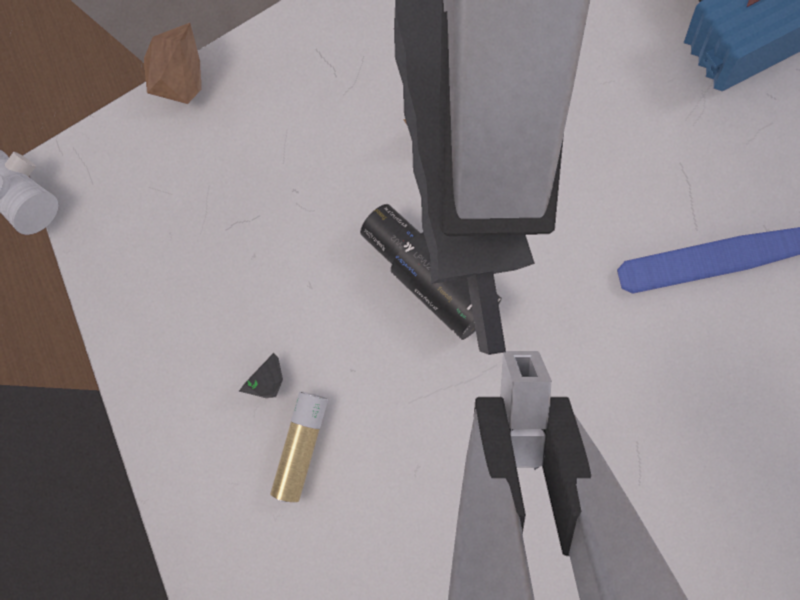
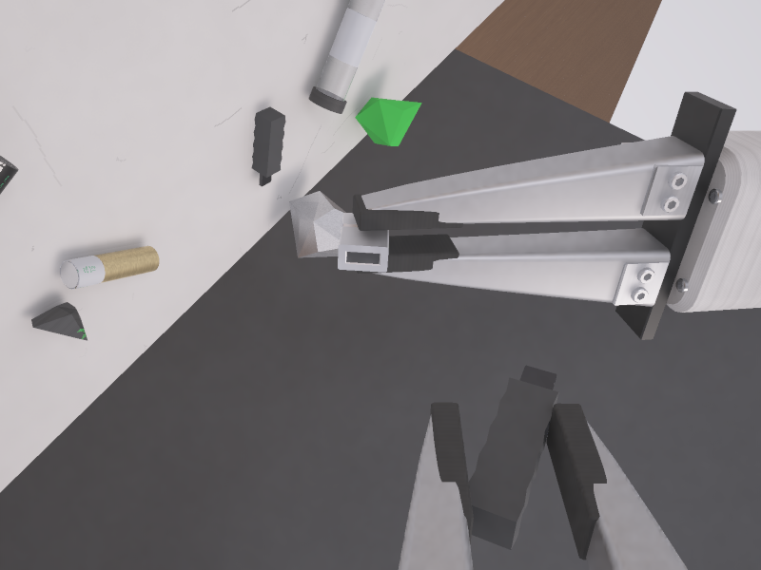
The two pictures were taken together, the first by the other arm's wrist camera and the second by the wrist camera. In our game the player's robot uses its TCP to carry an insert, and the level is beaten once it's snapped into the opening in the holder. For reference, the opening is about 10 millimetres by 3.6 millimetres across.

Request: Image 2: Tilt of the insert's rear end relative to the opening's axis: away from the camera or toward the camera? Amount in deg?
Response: Away, 4.0°
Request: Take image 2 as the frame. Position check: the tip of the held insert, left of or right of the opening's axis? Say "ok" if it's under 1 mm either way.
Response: Right
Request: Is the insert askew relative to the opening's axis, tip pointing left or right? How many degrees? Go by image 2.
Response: Right, 24.7°
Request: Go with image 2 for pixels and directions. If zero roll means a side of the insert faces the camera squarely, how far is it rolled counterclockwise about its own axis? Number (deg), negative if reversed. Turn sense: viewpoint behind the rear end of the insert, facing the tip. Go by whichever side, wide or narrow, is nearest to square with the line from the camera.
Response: 5.5
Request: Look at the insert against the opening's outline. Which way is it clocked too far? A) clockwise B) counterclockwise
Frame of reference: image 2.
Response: B
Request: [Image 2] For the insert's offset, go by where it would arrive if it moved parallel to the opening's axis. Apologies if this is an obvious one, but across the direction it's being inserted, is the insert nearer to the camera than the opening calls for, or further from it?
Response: further
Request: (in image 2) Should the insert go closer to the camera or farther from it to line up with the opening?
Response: Closer
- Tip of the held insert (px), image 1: (492, 352)
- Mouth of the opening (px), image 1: (526, 365)
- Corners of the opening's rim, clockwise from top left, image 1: (514, 355), (530, 355), (538, 376), (522, 376)
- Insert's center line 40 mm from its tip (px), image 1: (446, 71)
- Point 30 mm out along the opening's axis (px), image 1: (536, 239)
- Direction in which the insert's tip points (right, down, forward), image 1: [0.16, 0.99, -0.02]
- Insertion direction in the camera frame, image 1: [0.00, 0.93, 0.38]
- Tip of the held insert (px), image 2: (540, 372)
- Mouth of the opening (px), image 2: (362, 258)
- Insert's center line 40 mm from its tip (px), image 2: (499, 490)
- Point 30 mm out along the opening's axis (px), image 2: (358, 315)
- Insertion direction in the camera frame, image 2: [0.01, -0.53, 0.85]
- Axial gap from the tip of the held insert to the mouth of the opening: 29.3 mm
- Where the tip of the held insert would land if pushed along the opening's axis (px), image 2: (521, 312)
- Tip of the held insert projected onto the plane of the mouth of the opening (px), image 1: (482, 519)
